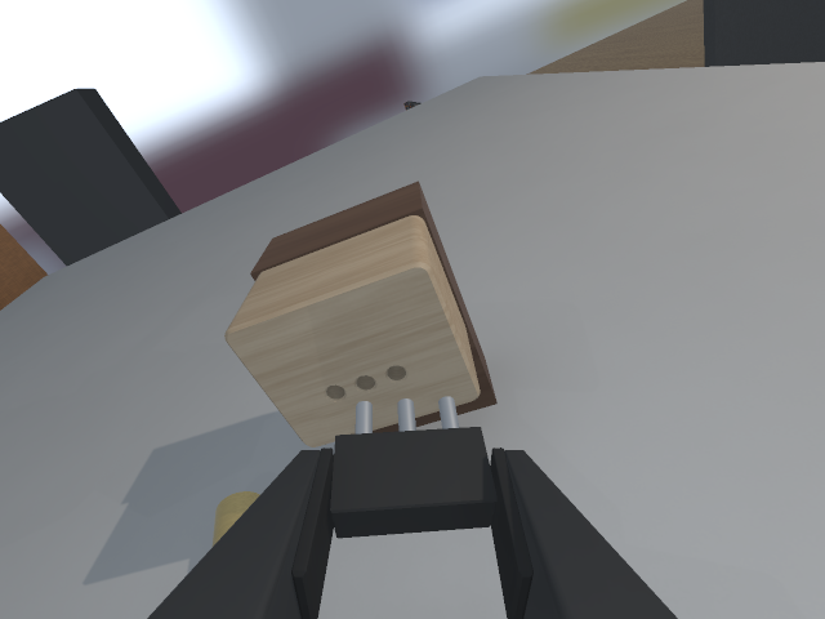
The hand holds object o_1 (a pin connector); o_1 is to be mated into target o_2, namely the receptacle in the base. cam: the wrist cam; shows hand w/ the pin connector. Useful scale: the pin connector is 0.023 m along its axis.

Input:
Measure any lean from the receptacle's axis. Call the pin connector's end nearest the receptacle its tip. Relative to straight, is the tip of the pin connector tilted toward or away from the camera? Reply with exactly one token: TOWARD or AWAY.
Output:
TOWARD

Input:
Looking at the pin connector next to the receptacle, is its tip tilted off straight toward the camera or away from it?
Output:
Its tip is tilted off toward the camera.

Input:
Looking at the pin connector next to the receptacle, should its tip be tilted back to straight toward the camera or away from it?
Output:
Its tip should be tilted back away from the camera.

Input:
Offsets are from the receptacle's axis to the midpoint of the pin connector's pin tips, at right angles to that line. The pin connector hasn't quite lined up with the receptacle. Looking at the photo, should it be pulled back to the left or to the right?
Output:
It should be pulled back to the left.

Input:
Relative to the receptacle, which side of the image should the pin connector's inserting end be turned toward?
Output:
Right

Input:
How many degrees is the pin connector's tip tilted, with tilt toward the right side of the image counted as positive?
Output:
-3°

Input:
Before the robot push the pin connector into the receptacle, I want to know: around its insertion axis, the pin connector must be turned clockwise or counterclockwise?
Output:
Counterclockwise

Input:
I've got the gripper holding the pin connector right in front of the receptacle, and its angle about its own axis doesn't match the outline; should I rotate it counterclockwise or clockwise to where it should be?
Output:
Rotate it 21° counterclockwise.

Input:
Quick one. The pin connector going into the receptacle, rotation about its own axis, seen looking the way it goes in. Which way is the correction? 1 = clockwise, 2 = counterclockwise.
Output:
2

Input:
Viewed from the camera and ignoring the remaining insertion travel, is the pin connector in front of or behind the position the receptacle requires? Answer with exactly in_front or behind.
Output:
in_front
